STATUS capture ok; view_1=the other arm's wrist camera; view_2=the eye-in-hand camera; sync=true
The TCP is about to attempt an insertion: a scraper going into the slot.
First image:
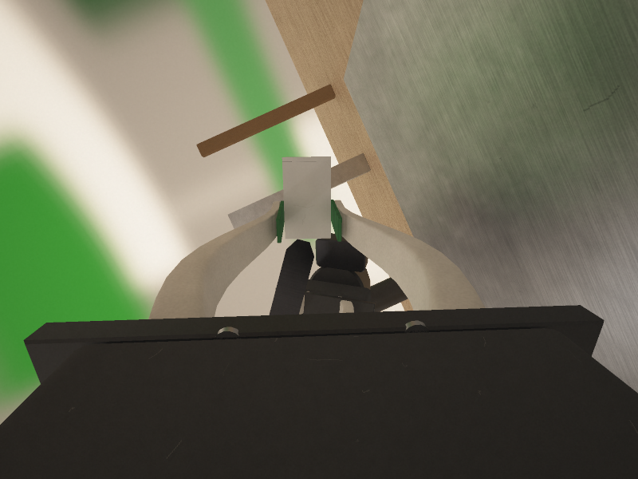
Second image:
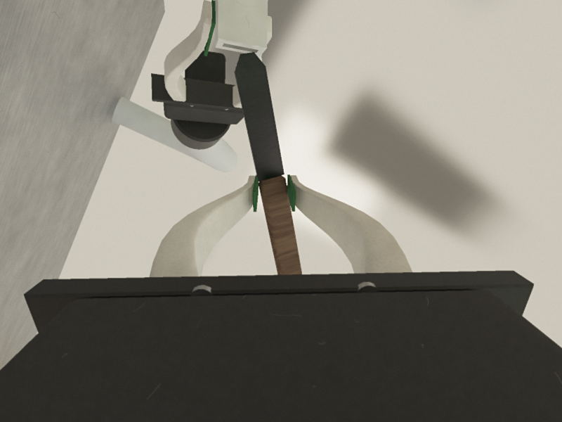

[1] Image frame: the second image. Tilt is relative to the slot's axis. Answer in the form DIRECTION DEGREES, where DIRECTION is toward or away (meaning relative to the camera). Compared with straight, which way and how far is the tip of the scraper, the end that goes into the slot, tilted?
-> toward 12.3
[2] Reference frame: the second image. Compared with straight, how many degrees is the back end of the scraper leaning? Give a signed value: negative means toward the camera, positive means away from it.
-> +12.3°
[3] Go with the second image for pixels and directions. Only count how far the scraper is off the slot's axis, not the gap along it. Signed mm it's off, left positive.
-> -3.5 mm
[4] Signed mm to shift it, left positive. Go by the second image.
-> 3.5 mm
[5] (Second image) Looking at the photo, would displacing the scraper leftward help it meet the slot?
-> Yes
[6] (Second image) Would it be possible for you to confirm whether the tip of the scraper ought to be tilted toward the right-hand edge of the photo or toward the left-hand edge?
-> It ought to be tilted toward the right-hand edge.
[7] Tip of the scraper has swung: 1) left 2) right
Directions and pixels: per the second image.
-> 1
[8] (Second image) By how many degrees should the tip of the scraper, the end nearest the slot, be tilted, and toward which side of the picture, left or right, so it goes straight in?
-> 13.4° to the right
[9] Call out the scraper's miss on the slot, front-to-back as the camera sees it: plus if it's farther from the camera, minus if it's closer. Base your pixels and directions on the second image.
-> -2.8 mm
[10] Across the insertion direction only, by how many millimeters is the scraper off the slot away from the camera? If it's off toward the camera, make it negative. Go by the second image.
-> -2.8 mm
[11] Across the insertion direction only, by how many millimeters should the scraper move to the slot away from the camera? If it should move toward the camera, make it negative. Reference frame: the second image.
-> +2.8 mm
